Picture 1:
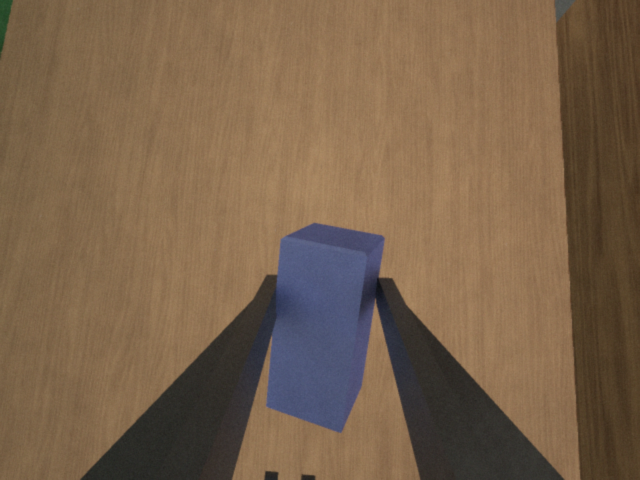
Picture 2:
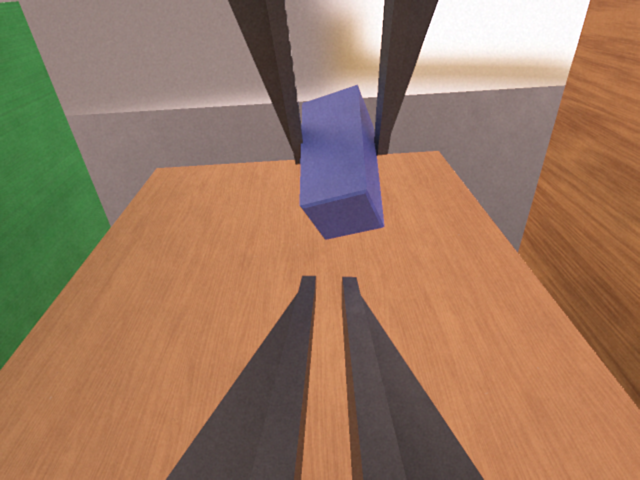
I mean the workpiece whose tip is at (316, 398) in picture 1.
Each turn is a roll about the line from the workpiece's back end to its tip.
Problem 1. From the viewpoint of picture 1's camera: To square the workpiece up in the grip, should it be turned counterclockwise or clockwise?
Counterclockwise
